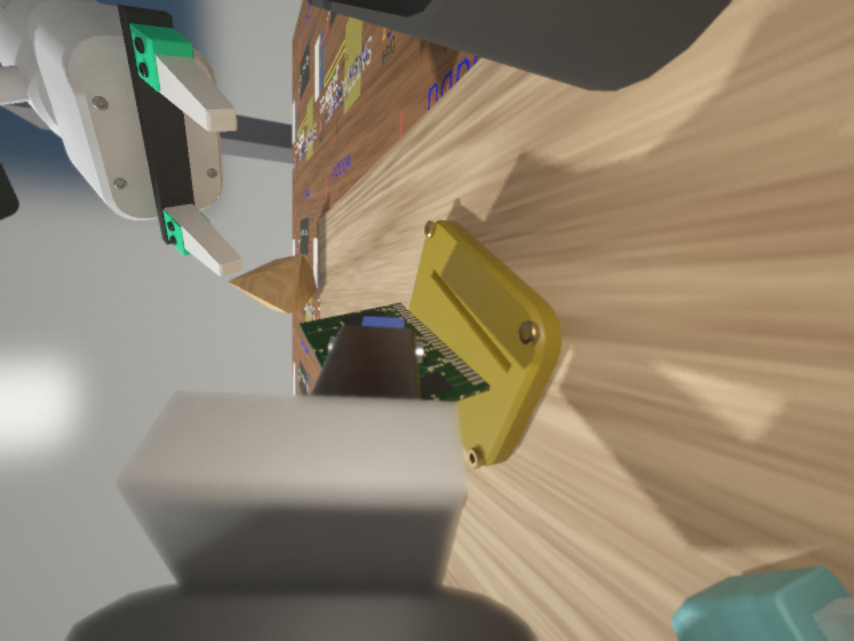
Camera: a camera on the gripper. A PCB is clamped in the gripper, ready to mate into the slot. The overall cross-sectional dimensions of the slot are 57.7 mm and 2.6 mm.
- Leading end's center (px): (437, 338)
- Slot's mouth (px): (463, 312)
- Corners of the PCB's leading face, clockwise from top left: (401, 303), (488, 383), (488, 388), (401, 307)
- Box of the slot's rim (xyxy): [430, 268, 509, 371]
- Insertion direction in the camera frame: [0.91, -0.02, 0.42]
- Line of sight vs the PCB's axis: 64°
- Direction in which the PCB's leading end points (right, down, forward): [0.88, -0.21, 0.43]
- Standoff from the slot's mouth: 10 mm
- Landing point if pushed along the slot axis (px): (463, 337)
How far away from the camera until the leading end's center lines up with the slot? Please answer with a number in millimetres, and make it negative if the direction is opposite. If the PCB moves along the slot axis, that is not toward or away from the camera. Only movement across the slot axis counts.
-1
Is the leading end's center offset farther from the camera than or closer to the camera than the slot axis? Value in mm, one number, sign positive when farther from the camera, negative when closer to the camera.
+1
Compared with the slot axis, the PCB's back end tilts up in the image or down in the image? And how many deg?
Down, 11°
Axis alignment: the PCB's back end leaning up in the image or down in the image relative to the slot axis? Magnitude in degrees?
Down, 11°
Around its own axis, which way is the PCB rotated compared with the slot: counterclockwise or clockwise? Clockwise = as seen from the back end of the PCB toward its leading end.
Counterclockwise
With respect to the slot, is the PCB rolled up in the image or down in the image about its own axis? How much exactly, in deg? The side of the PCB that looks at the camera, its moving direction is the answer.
Up, 8°
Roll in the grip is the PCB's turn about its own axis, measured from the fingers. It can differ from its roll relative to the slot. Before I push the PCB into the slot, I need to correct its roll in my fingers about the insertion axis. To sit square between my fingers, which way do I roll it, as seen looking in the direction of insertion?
Clockwise
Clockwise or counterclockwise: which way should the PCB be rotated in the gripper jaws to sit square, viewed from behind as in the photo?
Clockwise
